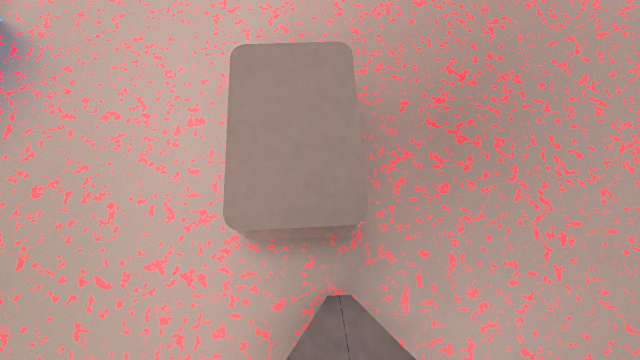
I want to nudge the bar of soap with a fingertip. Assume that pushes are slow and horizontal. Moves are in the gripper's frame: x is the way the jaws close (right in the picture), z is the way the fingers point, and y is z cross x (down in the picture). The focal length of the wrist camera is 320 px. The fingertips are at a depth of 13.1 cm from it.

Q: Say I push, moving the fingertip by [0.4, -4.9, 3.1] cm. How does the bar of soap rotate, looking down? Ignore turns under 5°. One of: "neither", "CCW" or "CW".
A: CCW

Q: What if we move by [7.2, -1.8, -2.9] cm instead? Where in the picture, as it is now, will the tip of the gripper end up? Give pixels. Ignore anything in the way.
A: [575, 305]
